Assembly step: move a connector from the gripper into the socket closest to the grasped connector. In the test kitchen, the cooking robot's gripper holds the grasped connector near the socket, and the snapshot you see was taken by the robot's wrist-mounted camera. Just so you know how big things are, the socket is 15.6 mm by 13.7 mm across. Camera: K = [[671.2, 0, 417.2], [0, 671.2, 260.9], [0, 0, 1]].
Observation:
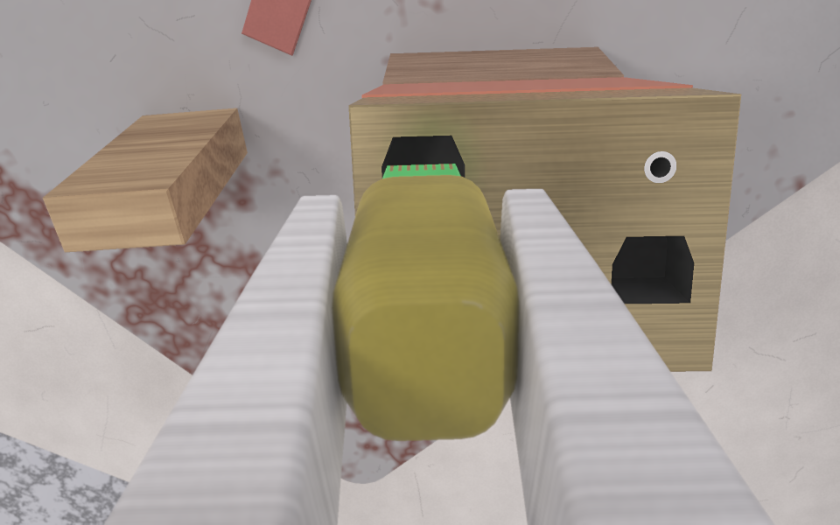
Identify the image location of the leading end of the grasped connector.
(422, 205)
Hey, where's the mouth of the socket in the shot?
(423, 173)
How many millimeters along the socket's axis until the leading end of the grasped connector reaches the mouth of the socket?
Can't tell exactly when looking along the axis: roughly 17 to 30 mm. A side view would settle it.
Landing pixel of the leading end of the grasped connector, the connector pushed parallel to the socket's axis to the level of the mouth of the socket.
(425, 182)
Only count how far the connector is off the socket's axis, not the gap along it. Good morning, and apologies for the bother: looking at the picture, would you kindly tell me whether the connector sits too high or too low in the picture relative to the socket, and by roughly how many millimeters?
Too low, by 1.8 mm
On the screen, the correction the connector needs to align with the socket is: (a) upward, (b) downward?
(a) upward
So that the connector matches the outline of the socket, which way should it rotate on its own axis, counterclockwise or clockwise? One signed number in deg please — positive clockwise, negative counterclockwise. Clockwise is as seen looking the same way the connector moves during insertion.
0
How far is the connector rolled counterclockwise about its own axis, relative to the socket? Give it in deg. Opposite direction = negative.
0
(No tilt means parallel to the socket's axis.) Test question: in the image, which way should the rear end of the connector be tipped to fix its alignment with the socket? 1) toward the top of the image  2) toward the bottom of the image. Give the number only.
1
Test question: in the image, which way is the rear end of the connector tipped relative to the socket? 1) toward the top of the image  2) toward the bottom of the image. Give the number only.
2
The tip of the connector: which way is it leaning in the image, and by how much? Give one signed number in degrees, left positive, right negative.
2°
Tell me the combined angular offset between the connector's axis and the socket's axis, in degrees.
4
